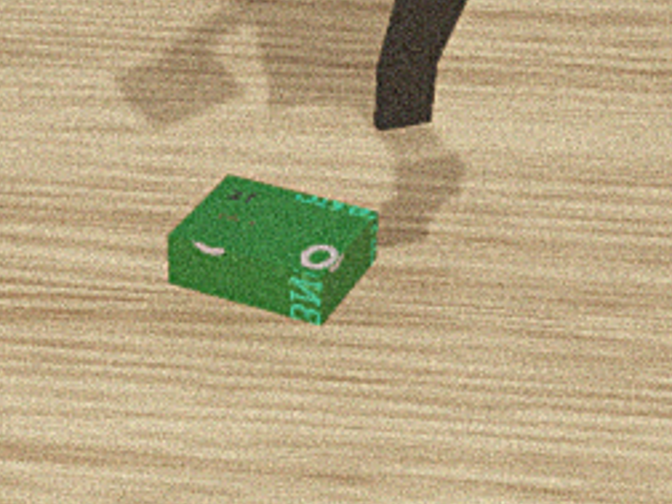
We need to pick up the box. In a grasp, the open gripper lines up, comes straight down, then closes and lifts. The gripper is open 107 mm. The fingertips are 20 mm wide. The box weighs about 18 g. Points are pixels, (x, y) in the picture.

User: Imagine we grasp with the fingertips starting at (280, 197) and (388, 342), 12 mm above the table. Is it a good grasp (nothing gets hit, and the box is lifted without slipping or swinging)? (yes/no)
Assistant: no
